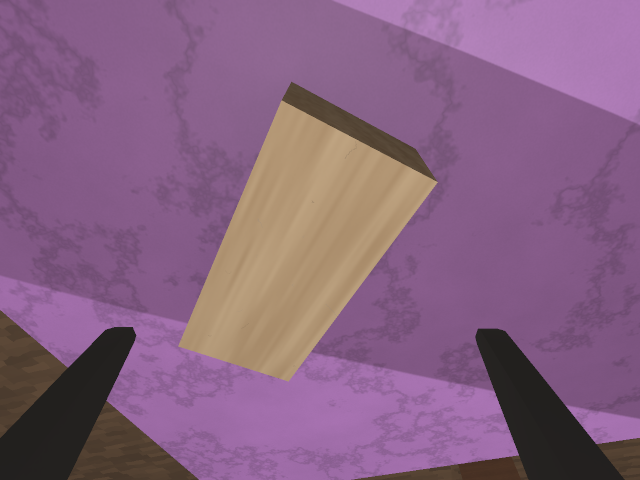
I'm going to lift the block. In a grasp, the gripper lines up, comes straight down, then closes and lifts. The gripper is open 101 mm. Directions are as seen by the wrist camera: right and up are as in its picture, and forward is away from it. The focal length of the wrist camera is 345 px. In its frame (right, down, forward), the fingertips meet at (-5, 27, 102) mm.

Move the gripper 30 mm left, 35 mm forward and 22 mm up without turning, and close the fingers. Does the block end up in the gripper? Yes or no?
No

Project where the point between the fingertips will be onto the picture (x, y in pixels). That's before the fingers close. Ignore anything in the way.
(231, 252)

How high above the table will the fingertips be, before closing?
20 mm
